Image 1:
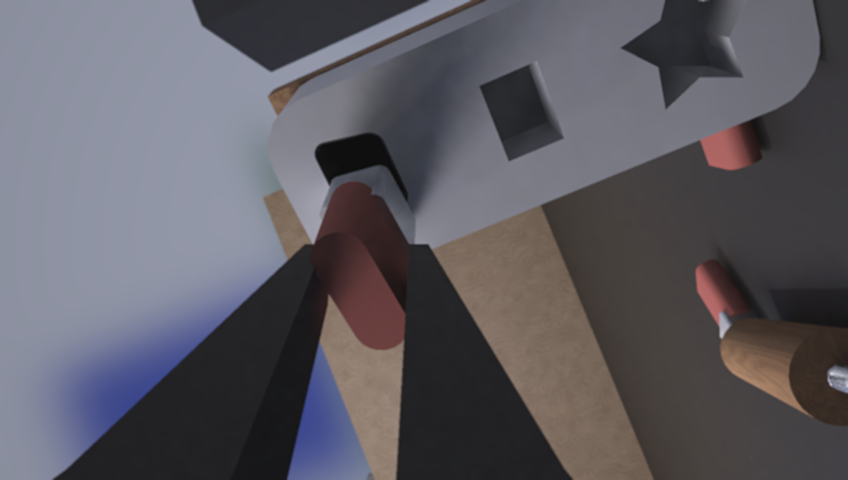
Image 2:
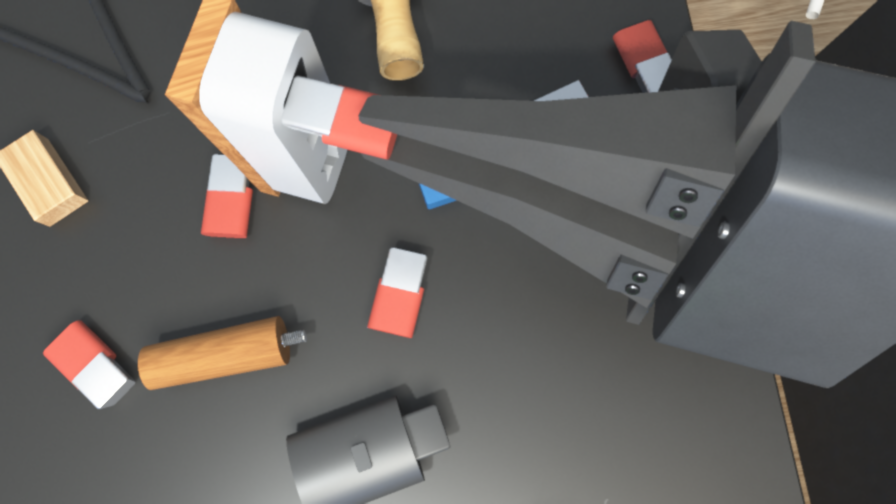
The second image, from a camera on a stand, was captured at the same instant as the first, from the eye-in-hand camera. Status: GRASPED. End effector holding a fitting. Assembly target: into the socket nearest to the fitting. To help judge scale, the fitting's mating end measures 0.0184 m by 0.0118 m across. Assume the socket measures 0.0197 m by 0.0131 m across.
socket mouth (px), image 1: (364, 179)
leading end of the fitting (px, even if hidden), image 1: (376, 205)
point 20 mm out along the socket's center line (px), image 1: (359, 214)
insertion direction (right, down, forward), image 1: [-0.04, -0.38, 0.92]
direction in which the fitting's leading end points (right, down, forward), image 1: [0.00, -0.40, 0.92]
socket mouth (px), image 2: (296, 89)
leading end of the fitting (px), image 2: (292, 104)
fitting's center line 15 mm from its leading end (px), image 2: (331, 114)
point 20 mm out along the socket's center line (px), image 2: (349, 103)
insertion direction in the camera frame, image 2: [-0.96, -0.27, 0.06]
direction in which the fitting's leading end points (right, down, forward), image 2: [-0.96, -0.26, 0.10]
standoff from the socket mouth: 0.4 mm
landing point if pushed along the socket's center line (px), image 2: (291, 104)
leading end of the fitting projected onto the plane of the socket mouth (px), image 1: (376, 204)
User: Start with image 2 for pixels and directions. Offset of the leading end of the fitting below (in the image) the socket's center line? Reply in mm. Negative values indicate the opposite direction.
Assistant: 5.5
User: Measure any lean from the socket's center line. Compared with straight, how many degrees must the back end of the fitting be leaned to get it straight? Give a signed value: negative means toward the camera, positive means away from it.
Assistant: +2°
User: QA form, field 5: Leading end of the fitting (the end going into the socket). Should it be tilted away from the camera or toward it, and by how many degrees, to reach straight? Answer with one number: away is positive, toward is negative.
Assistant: -2°
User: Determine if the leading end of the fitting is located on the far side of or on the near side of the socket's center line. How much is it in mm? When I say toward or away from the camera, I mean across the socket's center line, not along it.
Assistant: 2.0 mm to the near side
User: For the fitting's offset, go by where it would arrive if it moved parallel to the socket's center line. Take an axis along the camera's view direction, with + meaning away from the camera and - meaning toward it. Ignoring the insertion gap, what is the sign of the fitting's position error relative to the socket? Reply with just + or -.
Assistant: -
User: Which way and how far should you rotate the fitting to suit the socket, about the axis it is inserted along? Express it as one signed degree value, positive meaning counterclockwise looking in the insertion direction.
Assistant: -4°
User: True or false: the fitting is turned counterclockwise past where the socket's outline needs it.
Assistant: True
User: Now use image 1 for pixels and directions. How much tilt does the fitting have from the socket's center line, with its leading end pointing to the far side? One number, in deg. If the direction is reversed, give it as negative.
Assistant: -1
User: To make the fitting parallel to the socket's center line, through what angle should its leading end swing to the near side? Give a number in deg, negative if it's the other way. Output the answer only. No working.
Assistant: -1
